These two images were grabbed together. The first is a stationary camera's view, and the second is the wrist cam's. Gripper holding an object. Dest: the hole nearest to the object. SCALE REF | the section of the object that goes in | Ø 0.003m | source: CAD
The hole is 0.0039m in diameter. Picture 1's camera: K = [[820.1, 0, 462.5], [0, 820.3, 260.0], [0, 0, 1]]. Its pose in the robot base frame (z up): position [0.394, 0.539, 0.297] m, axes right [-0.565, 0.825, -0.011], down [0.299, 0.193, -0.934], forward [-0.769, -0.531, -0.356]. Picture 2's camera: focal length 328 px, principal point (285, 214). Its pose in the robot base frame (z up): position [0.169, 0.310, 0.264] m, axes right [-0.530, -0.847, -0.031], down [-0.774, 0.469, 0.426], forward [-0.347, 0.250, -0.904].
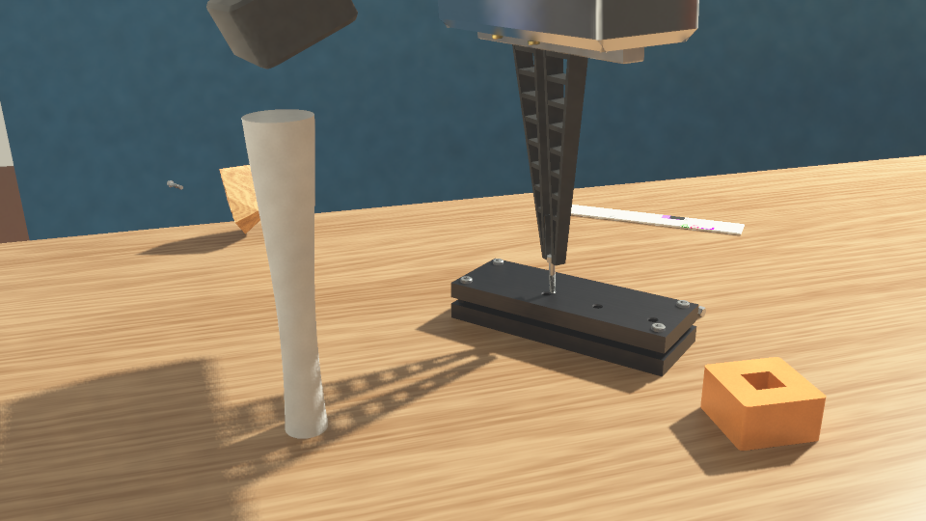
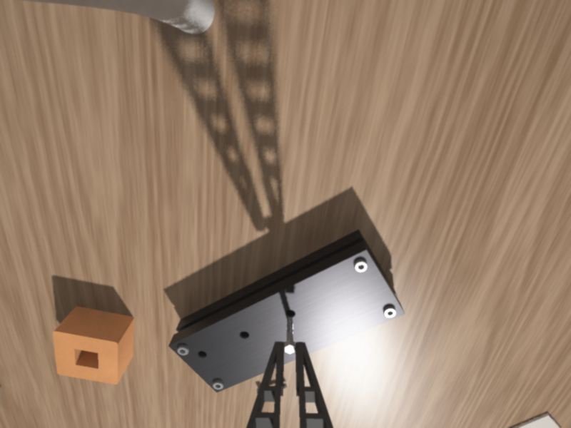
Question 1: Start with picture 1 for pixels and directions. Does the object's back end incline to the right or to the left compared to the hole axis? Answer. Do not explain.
Left
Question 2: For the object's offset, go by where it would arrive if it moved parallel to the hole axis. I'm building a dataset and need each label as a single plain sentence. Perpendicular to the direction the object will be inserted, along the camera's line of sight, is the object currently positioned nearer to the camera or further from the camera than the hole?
It is positioned further from the camera.
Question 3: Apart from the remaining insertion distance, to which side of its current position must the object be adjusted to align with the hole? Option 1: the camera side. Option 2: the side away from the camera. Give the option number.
1
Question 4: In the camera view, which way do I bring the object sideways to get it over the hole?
To the left
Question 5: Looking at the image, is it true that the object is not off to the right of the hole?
No
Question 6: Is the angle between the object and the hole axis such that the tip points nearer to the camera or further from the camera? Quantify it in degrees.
0°
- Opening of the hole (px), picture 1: (546, 293)
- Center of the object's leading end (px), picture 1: (552, 292)
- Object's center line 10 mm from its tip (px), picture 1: (552, 272)
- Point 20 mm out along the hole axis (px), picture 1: (547, 254)
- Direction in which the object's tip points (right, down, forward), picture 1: [0.06, 0.93, 0.36]
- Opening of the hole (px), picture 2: (290, 313)
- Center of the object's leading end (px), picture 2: (289, 319)
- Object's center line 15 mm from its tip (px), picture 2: (289, 343)
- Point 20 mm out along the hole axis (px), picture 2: (289, 347)
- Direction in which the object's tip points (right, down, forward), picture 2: [0.01, -0.38, 0.92]
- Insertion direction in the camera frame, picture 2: [0.03, -0.43, 0.90]
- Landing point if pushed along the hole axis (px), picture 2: (289, 319)
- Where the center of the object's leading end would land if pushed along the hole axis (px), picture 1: (552, 292)
